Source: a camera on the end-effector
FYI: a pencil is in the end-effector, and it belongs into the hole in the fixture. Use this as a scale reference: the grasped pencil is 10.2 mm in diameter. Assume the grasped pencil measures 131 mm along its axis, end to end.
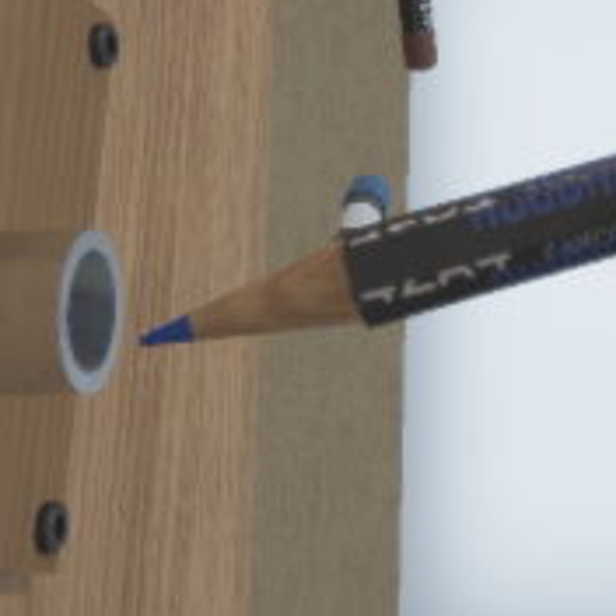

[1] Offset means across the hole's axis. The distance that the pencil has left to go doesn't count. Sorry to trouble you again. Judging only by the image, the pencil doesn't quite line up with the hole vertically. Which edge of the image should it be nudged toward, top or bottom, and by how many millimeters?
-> Top, 3.0 mm
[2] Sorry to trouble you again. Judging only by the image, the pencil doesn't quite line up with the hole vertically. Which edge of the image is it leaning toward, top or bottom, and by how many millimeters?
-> Bottom, 3.0 mm
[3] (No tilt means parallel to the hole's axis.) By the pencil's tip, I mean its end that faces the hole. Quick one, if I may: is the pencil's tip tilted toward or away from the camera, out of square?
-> Toward
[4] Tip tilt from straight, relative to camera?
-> 2.0° toward the camera.
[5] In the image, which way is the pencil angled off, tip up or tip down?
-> Tip down
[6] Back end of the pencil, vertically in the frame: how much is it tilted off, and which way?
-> 15.2°, up
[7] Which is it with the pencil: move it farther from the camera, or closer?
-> Move it closer to the camera, 2.6 mm.
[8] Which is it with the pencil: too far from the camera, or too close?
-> Too far from the camera, 2.6 mm.
